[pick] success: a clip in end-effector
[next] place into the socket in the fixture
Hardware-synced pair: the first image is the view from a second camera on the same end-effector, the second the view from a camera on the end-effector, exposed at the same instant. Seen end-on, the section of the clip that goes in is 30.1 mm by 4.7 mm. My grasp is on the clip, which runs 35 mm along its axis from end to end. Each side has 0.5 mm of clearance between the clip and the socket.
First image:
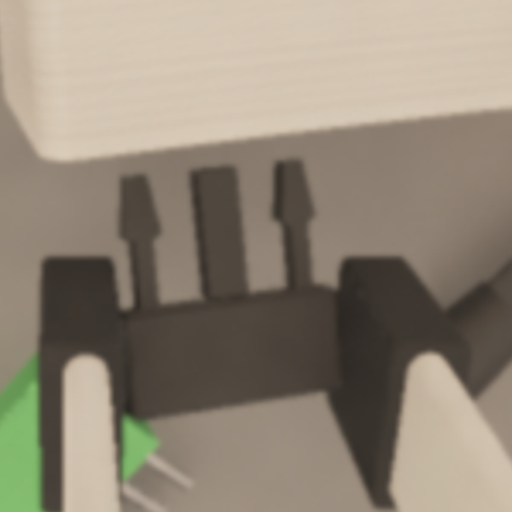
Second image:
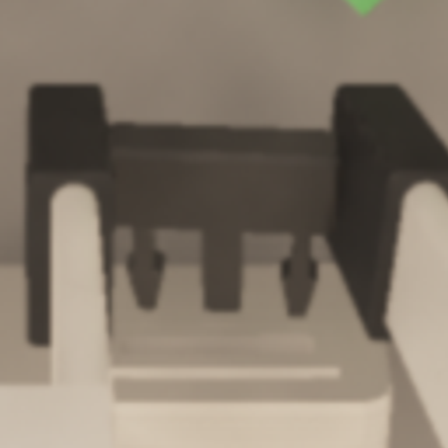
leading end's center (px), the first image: [212, 167]
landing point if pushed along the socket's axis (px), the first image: [210, 121]
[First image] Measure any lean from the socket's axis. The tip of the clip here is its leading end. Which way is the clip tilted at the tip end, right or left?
Left
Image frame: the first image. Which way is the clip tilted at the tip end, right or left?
Left
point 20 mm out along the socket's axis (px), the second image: [214, 237]
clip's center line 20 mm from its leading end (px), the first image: [225, 302]
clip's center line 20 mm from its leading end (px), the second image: [222, 215]
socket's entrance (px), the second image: [217, 345]
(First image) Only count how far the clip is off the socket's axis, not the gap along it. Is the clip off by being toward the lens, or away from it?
Away from the lens, 1.6 mm.
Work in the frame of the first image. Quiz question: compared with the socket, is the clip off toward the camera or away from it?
Away from it
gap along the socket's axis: 6.9 mm
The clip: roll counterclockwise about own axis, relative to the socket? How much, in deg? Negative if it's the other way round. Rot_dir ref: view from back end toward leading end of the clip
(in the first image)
-2.8
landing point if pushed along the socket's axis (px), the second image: [223, 339]
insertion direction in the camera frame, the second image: [0.09, 0.93, 0.37]
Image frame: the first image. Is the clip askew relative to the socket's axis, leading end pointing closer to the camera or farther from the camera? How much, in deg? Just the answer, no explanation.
17.3° farther
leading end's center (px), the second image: [222, 303]
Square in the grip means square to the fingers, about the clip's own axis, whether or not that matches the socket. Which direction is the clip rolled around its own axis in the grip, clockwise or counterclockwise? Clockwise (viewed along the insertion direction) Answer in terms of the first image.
clockwise
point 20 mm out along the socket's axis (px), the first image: [225, 253]
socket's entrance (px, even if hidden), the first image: [220, 124]
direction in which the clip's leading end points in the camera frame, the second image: [0.11, 0.77, 0.63]
